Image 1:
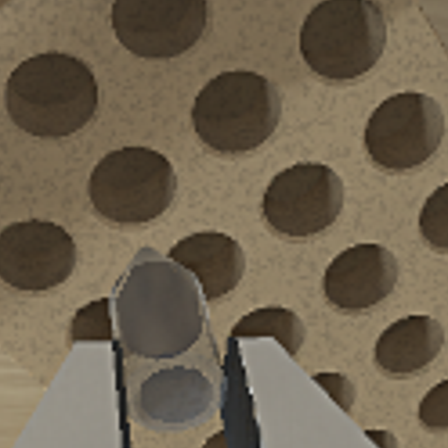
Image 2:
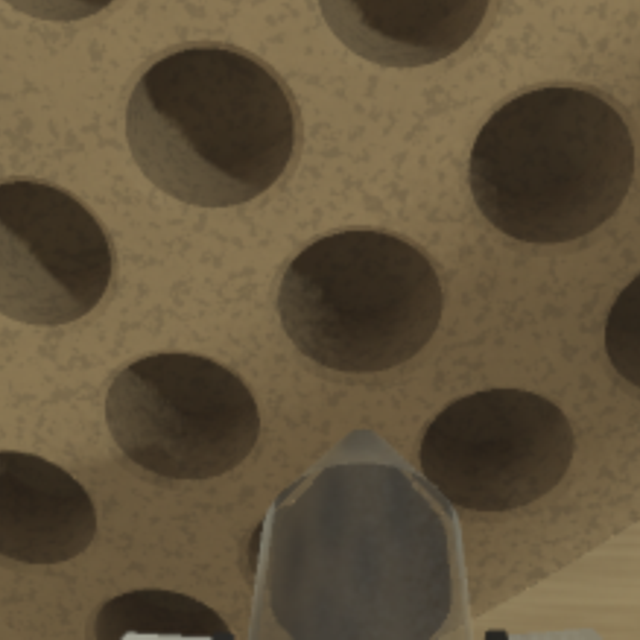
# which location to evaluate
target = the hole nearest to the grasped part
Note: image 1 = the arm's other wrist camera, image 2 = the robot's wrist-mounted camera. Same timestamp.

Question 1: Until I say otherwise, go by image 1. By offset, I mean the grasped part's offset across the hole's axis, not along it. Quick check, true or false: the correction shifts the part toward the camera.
False
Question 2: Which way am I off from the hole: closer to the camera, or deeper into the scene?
Closer to the camera.
